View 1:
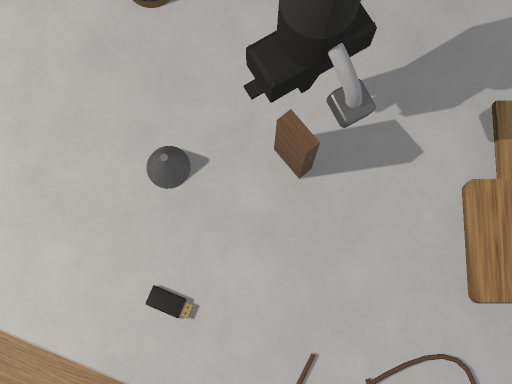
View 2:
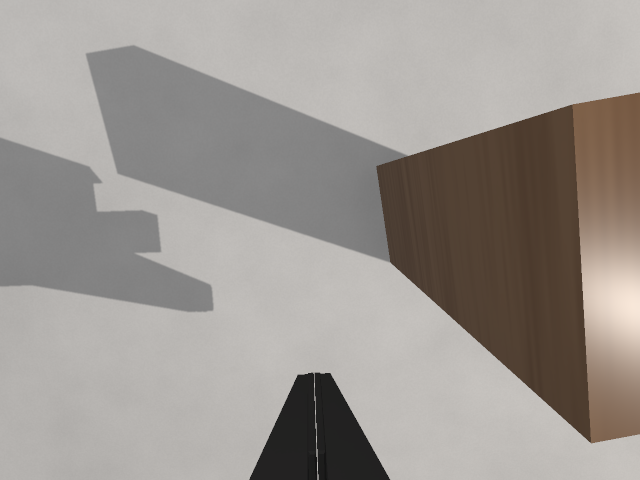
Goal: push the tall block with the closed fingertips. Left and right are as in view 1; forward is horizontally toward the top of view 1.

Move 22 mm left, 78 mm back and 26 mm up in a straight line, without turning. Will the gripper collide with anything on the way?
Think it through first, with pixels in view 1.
Path of the gripper's tip: (302, 86) to (281, 157)
Height above the table: 45 mm to 70 mm
After 31 mm, a finger hits the tall block at (291, 109).
Answer: Yes
